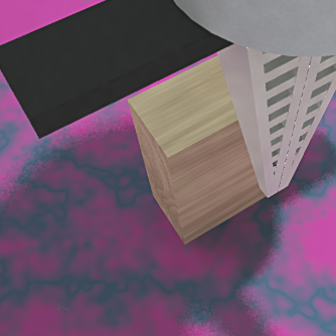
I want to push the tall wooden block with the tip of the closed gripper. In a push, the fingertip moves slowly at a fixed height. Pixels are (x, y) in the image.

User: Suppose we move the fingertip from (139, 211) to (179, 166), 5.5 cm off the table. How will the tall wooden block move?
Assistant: It slides along with almost no turn.
